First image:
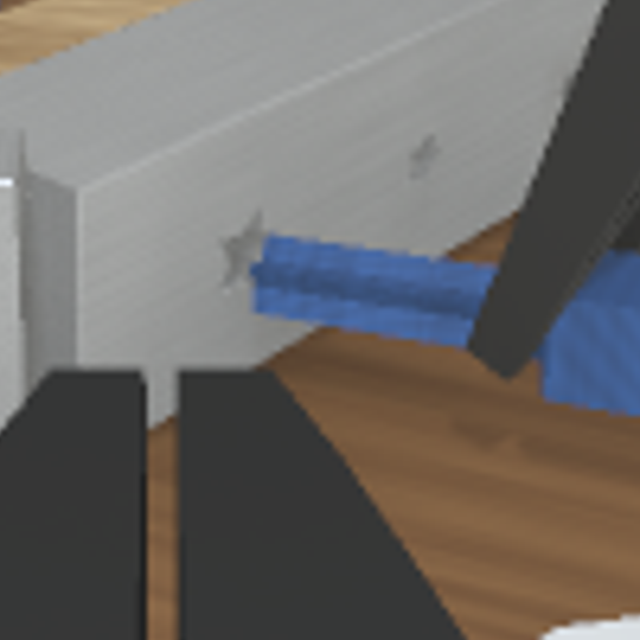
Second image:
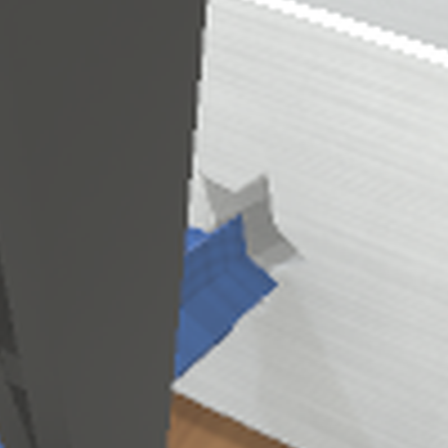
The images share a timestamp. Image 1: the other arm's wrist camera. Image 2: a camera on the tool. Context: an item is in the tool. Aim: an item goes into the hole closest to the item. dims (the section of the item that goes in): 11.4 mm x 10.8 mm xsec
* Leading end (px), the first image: [264, 275]
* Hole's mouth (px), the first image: [247, 255]
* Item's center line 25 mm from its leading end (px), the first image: [432, 302]
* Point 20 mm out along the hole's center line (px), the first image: [359, 303]
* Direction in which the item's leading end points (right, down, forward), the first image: [-0.89, -0.20, 0.41]
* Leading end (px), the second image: [218, 268]
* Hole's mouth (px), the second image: [244, 236]
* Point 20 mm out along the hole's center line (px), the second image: [89, 314]
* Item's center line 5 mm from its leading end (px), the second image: [194, 287]
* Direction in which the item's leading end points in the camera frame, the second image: [0.34, -0.48, 0.81]
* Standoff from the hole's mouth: 0.0033 m
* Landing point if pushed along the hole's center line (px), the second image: [241, 256]
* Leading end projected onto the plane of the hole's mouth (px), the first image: [246, 268]
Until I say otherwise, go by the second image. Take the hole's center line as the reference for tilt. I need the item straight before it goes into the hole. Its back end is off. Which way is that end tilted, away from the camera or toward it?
Toward the camera.
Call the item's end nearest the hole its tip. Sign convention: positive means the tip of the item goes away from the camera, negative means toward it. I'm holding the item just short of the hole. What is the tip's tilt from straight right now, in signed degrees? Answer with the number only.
16
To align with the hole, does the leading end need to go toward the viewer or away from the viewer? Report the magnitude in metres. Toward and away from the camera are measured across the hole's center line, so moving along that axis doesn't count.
0.0014 m toward
